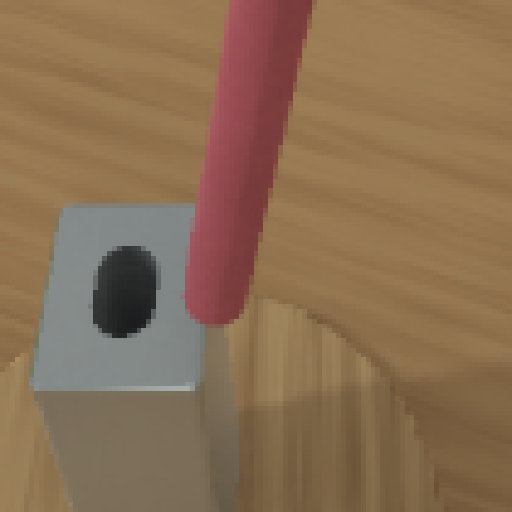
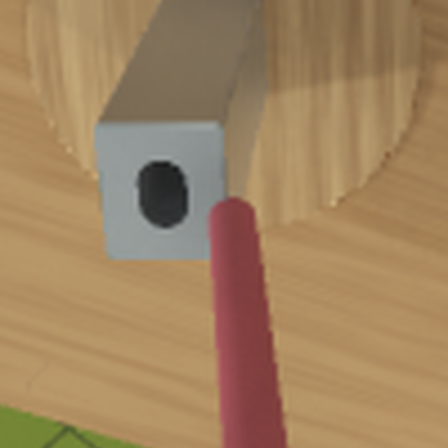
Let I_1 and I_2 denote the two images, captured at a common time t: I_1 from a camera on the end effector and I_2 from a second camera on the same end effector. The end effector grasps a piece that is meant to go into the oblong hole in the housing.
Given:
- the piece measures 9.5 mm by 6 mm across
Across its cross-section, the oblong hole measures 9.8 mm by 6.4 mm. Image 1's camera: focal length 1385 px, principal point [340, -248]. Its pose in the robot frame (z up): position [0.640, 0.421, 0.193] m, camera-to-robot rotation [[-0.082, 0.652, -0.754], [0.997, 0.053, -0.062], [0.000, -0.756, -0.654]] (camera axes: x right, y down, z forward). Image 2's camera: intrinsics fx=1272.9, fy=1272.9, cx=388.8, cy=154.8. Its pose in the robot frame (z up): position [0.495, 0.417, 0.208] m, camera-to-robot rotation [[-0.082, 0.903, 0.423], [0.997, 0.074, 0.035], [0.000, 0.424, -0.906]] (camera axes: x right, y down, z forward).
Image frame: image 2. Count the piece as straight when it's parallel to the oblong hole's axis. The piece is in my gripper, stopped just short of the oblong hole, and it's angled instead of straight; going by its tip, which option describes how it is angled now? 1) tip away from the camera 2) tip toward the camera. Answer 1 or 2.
1
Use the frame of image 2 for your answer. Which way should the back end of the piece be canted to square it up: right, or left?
It should be canted left.
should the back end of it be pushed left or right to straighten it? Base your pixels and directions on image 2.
left
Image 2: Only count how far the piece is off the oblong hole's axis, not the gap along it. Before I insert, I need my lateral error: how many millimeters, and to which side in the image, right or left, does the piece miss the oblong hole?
9.8 mm, right
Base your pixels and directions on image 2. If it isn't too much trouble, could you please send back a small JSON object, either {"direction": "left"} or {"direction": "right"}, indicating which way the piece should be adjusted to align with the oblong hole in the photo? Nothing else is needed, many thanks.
{"direction": "left"}
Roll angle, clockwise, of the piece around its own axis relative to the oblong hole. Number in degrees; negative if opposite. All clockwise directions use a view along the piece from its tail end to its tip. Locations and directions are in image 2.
0
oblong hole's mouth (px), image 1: [125, 290]
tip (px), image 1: [216, 281]
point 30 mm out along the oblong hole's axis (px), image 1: [90, 119]
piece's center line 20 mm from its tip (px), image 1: [238, 166]
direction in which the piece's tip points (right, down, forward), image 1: [-0.16, 0.75, 0.64]
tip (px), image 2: [233, 230]
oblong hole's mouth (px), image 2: [163, 194]
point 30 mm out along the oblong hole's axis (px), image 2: [118, 319]
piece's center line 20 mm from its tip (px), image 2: [241, 312]
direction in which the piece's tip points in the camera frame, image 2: [-0.16, -0.41, 0.90]
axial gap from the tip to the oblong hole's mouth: 5.8 mm
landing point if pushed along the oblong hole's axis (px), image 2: [238, 208]
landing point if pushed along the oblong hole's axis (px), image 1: [219, 310]
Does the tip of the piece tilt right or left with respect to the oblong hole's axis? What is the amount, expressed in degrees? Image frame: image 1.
9° left
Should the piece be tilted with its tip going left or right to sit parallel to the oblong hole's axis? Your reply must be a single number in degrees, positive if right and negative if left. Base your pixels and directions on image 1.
9
